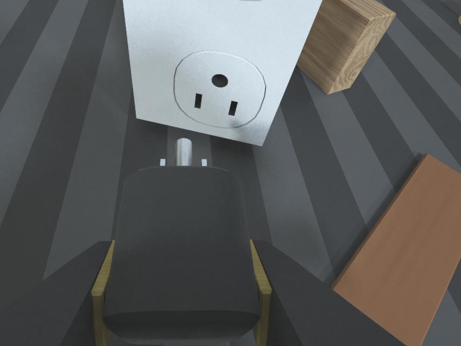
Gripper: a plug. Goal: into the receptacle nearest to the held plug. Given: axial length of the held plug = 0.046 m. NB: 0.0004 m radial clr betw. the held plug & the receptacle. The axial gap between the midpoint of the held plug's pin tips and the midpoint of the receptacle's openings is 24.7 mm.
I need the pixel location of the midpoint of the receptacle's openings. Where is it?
(217, 94)
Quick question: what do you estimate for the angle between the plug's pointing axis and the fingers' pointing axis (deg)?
38 degrees
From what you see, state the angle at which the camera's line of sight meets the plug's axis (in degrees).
54 degrees
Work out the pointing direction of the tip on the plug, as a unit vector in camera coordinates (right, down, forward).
[-0.02, -0.77, 0.64]
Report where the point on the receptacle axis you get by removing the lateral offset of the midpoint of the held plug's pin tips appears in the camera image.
(202, 149)
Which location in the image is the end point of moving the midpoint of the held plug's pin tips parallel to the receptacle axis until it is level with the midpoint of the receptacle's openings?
(200, 100)
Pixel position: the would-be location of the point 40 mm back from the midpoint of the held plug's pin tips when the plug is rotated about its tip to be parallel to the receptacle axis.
(138, 297)
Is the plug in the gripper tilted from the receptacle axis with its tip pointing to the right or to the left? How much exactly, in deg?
Left, 14 degrees
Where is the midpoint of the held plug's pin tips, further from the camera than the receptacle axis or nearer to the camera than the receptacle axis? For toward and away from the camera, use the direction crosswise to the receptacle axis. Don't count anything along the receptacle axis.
Further
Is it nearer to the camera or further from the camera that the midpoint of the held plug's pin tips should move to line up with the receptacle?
Nearer
